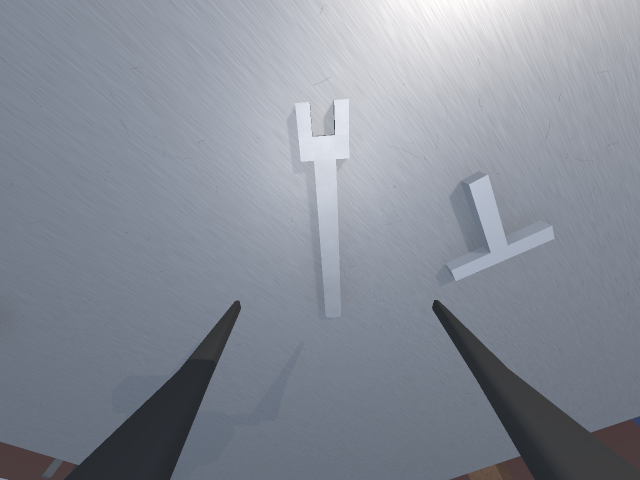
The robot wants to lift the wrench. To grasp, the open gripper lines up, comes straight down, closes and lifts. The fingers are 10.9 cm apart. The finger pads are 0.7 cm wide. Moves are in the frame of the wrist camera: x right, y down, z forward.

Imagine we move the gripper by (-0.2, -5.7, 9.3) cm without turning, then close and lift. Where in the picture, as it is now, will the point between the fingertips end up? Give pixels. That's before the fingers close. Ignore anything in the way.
(327, 218)

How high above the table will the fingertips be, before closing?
0.6 cm

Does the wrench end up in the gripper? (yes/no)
yes
